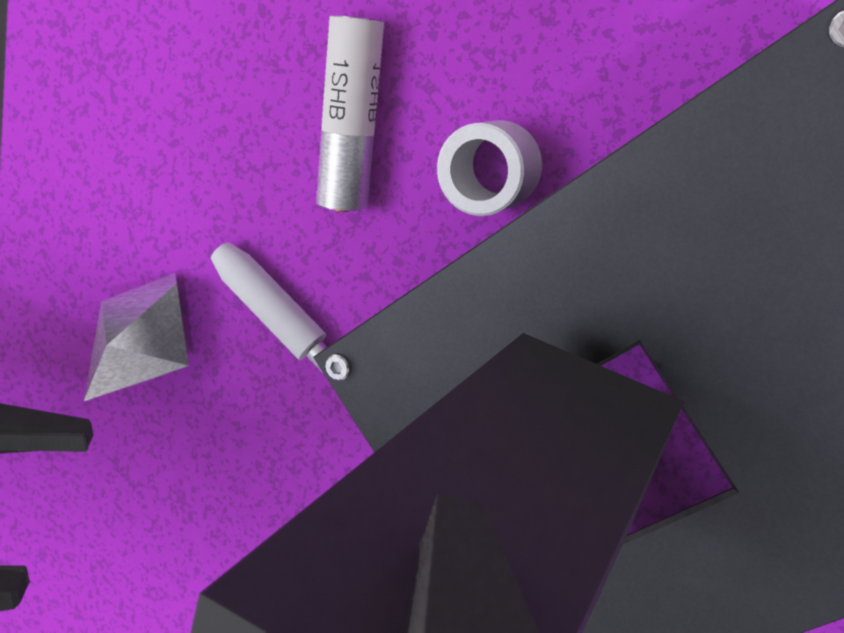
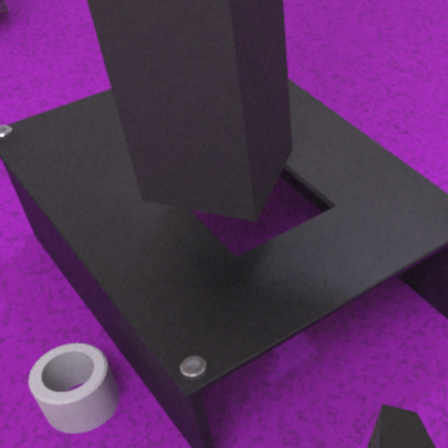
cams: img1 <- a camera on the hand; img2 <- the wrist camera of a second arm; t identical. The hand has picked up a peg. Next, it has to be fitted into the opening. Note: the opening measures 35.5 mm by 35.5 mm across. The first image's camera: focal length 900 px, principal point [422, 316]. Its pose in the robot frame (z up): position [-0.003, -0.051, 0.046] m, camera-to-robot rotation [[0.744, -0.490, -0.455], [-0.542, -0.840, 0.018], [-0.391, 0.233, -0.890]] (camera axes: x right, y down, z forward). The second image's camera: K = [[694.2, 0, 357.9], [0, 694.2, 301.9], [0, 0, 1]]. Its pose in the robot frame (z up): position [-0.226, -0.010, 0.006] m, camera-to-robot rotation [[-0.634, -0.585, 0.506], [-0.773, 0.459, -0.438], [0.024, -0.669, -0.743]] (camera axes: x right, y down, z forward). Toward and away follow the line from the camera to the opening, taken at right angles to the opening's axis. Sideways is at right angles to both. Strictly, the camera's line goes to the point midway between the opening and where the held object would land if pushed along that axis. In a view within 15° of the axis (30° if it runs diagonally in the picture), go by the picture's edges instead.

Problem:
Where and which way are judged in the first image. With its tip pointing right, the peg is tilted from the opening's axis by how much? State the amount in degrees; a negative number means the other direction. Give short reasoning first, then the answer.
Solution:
Tip at [573, 439]
30 mm back along its center line: [528, 500]
If it were straight, that would be at [531, 501]
The difference has a component of 2.4 px left
At about 5.94 px/mm, that's 2.4 / 5.94 = 0.4 mm
Its tail end leans asin(0.4 / 30) = 1° that way, so its tip points right
=> +1

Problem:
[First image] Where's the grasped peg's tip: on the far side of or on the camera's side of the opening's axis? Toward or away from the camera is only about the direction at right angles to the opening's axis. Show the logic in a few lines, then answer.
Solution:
The first image: tip at [573, 439], opening at [613, 454]
The second image: tip at [220, 174], opening at [253, 198]
Let g be the gap along the axis, d the offset away from the first image's camera, and s the offset to the right in the first image
s ≈ -8.5 mm
In the first image it looks 1.2 mm out along the axis: 0.42 g + 0.91 d + 0.05 s = 1.2
In the second image it looks 8.0 mm out along the axis: 0.77 g - 0.34 d + 0.54 s = 8.0
Solving: g = 14.2 mm, d = -4.8 mm
=> camera's side

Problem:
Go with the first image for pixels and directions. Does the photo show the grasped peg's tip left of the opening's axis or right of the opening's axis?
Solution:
left
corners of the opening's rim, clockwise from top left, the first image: [503, 421], [638, 345], [732, 490], [589, 554]
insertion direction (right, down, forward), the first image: [0.39, -0.23, 0.89]
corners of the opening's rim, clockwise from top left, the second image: [174, 192], [267, 151], [332, 205], [235, 254]
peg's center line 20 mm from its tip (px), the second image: [211, 115]
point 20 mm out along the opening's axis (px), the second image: [247, 145]
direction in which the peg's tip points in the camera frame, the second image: [-0.02, 0.66, 0.75]
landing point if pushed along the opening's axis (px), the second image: [226, 211]
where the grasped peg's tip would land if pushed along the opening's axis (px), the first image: [589, 415]

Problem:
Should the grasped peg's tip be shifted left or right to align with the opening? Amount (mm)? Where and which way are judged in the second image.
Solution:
8.7 mm right

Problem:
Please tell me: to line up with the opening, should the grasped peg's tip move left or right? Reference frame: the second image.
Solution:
right
